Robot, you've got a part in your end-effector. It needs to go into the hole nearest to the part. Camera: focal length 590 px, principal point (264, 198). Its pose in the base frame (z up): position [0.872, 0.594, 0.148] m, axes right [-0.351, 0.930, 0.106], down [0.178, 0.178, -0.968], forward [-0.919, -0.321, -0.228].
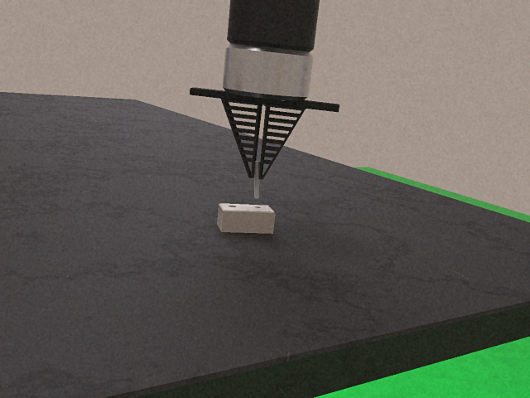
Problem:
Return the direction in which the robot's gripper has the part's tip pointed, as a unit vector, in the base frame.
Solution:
[-0.05, 0.07, -1.00]

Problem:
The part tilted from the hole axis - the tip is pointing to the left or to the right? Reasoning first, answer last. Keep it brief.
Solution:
Tip at (256, 198)
30 mm back along its center line: (257, 165)
If it were straight, that would be at (260, 165)
The difference has a component of 2.8 px to the left
At about 1.14 px/mm, that's 2.8 / 1.14 = 2.5 mm
Its top leans asin(2.5 / 30) = 5° that way, so its tip points to the right
Final answer: Right

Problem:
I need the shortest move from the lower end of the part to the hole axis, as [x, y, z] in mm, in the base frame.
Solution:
[-1.4, 1.4, 0.0]

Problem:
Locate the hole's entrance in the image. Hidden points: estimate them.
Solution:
(257, 207)

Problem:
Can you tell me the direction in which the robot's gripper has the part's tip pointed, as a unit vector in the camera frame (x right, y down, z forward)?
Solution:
[-0.02, 0.97, 0.26]

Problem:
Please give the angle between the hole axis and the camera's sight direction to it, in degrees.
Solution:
76 deg

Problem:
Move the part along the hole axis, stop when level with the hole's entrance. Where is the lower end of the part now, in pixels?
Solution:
(255, 207)

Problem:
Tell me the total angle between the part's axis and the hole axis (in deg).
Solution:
5 deg

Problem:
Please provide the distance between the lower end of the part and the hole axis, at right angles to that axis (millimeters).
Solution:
2.0 mm
